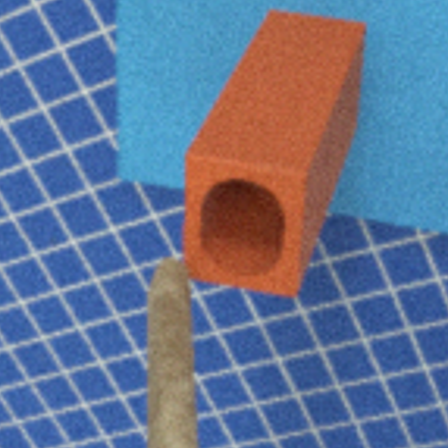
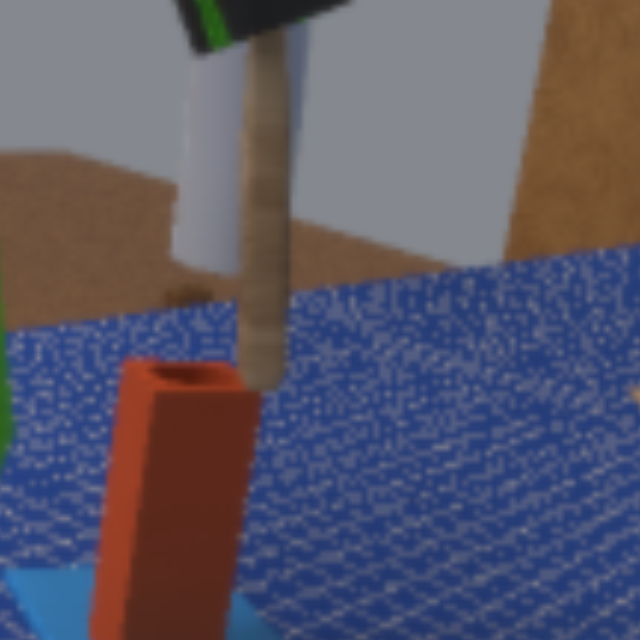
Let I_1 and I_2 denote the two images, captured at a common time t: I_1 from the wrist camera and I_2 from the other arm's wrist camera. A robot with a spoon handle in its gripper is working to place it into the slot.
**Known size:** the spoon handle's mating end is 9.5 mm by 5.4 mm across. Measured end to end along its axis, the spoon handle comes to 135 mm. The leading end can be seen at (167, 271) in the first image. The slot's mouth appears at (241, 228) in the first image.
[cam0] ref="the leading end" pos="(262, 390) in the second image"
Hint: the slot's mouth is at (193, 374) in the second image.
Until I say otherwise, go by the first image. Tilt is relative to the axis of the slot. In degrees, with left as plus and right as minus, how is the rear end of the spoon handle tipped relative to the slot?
-15°

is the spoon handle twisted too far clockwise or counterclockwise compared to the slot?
clockwise

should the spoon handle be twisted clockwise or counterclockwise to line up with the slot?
counterclockwise

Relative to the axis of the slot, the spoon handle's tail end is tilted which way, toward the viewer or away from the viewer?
Toward

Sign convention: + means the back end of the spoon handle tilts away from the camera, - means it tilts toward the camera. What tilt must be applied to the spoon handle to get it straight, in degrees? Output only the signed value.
+7

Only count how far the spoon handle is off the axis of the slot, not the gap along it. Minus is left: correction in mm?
7.2 mm

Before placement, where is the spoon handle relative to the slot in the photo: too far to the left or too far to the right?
It's too far to the left.

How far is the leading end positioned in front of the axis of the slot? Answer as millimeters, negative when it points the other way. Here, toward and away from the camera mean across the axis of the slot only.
-12.7

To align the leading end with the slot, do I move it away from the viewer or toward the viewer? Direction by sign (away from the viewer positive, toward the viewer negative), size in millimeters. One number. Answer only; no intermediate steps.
-12.7

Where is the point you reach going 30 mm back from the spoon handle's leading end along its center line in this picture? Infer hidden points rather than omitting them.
(171, 390)

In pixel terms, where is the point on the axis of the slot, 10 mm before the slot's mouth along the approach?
(225, 263)

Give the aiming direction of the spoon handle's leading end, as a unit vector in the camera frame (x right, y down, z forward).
[0.00, -0.71, 0.71]

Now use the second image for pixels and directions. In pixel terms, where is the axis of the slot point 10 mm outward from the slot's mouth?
(200, 323)

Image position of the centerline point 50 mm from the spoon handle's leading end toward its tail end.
(266, 122)

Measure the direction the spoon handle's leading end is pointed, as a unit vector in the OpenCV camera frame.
[-0.01, 1.00, -0.05]

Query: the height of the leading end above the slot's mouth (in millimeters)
0.7 mm

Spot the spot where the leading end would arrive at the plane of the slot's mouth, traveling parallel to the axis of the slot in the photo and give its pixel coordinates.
(261, 394)

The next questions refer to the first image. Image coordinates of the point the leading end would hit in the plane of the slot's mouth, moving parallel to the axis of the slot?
(169, 269)

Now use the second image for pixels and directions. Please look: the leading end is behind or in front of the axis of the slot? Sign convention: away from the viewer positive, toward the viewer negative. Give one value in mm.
-6.1

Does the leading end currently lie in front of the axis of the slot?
Yes

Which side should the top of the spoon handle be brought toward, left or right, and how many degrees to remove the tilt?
Right, 8°
